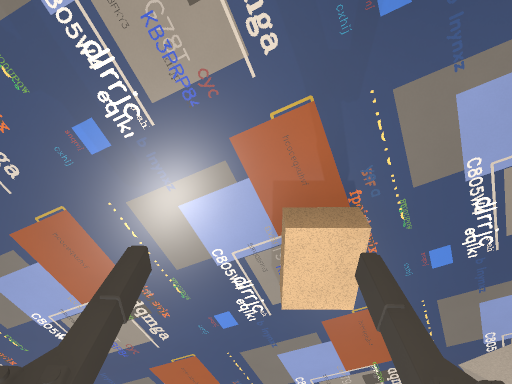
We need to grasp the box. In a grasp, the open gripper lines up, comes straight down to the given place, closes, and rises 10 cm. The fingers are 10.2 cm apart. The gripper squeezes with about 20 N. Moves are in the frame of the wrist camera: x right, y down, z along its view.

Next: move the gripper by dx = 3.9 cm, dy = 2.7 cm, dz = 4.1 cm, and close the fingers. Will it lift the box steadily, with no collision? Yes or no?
Yes

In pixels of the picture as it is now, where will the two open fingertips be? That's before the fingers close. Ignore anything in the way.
(234, 284) and (394, 289)

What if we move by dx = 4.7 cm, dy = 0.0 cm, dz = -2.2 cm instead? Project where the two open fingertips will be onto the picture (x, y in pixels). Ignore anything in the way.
(243, 271) and (490, 278)

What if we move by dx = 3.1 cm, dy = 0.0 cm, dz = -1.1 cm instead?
(208, 264) and (433, 270)

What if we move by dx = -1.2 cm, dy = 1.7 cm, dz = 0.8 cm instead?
(133, 287) and (329, 293)

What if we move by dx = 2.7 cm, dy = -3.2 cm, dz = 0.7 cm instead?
(207, 193) and (404, 199)

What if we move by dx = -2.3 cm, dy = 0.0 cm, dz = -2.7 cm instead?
(65, 274) and (322, 281)

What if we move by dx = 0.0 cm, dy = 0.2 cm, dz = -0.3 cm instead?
(147, 263) and (359, 270)
